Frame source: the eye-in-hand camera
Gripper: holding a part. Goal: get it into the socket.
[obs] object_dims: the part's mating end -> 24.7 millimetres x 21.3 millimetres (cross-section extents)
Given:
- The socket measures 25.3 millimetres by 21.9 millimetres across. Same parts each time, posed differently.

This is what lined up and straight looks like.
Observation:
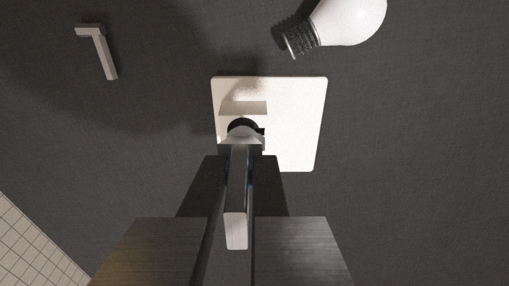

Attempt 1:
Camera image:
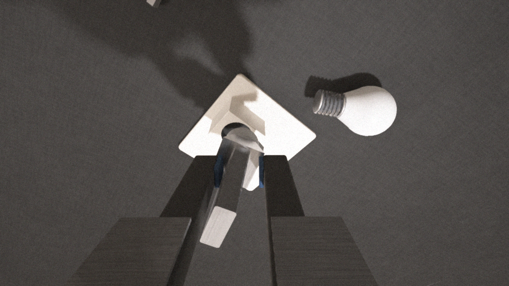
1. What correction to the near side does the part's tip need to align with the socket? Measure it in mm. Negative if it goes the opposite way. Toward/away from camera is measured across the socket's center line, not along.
-5.8

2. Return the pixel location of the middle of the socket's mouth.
(236, 135)

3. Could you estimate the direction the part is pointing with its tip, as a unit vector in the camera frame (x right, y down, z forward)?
[0.10, -0.52, 0.85]

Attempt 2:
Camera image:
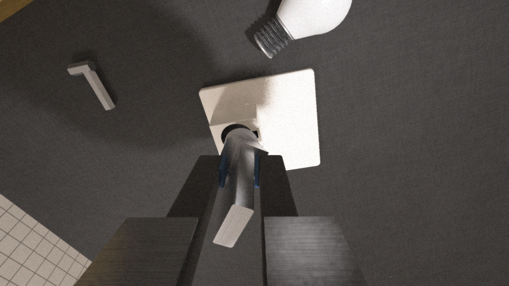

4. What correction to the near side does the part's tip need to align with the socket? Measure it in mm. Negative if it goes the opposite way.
-2.5

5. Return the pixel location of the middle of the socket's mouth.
(237, 137)

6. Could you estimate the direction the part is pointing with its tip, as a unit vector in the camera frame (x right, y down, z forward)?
[0.00, -0.51, 0.86]

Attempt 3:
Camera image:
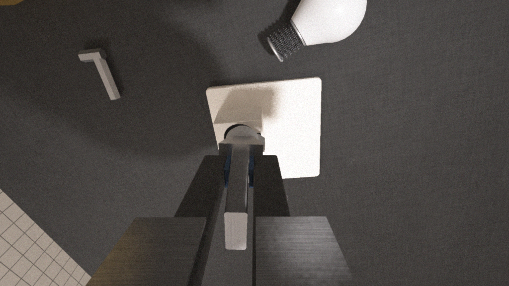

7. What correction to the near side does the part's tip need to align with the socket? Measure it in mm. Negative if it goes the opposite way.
-4.3

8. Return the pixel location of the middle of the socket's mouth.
(240, 138)

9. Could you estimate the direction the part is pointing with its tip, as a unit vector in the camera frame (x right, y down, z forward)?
[-0.01, -0.57, 0.82]

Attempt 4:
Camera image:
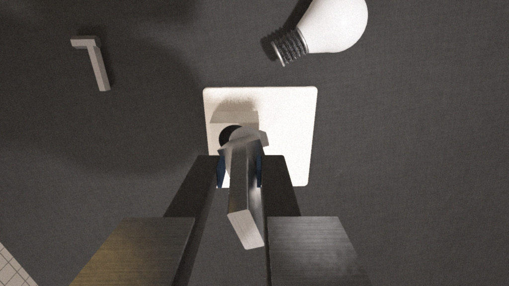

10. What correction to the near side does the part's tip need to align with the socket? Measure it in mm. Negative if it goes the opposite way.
-3.5

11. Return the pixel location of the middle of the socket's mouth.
(235, 140)

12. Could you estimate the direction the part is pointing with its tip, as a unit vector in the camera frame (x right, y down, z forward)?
[-0.04, -0.55, 0.83]

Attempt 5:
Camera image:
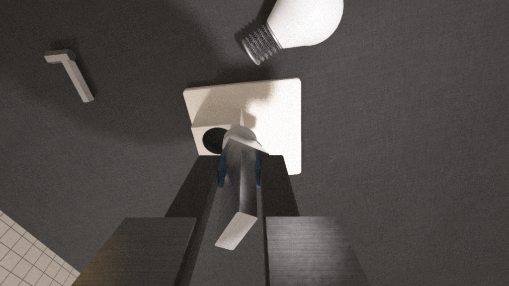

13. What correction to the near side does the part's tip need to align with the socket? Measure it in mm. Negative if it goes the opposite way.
-7.3

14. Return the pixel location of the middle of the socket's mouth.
(218, 141)

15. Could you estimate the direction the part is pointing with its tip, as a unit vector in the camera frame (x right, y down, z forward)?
[-0.02, -0.57, 0.82]

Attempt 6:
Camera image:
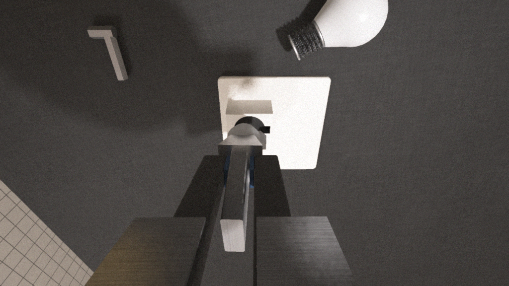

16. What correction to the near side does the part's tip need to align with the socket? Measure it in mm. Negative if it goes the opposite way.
-4.2

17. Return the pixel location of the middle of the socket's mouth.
(249, 129)

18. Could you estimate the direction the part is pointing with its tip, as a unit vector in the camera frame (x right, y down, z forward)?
[0.03, -0.63, 0.78]
